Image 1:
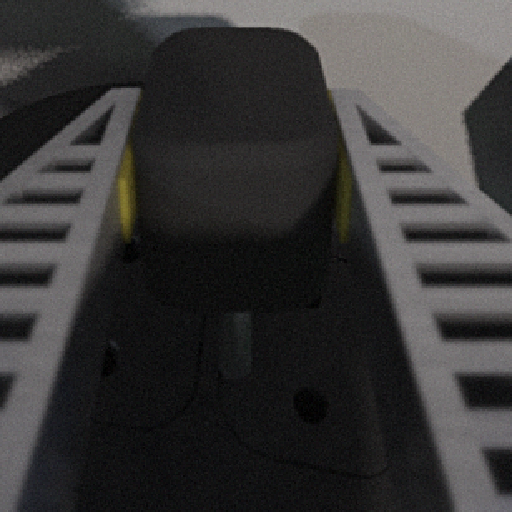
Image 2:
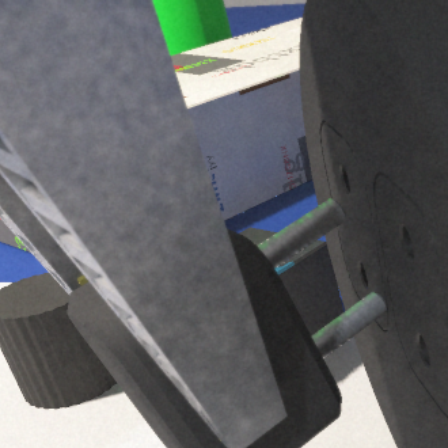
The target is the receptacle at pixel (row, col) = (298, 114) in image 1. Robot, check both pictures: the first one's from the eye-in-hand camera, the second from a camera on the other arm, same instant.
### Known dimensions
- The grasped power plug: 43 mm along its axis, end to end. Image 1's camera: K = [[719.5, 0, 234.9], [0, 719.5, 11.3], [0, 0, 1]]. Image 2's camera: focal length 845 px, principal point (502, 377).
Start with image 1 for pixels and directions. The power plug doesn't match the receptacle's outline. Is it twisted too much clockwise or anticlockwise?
anticlockwise
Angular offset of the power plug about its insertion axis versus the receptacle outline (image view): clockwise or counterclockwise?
counterclockwise
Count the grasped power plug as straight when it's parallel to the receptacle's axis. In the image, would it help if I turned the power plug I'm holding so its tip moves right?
No
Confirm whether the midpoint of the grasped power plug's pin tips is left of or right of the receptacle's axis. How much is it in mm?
18.5 mm right
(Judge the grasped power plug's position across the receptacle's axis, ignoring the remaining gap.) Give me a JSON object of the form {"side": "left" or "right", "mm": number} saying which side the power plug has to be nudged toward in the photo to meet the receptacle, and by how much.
{"side": "left", "mm": 18.5}
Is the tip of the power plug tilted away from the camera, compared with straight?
No
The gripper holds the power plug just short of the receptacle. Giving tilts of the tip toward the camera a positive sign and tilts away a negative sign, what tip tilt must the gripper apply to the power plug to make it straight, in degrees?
-8°
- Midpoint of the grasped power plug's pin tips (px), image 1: (235, 318)
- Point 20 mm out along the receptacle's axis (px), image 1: (142, 220)
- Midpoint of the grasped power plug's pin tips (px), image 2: (360, 256)
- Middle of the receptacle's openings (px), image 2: (415, 298)
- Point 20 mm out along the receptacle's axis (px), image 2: (289, 334)
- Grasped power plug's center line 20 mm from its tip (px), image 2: (266, 322)
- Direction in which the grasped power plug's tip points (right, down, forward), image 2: [0.69, -0.59, 0.41]
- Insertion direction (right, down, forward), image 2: [0.90, -0.30, 0.32]
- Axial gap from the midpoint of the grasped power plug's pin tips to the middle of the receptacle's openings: 2.9 mm
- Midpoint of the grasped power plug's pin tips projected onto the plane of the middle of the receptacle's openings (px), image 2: (376, 252)
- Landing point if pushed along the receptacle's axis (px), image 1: (230, 328)
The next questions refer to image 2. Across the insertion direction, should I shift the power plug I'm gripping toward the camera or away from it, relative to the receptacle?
I should shift it toward the camera.
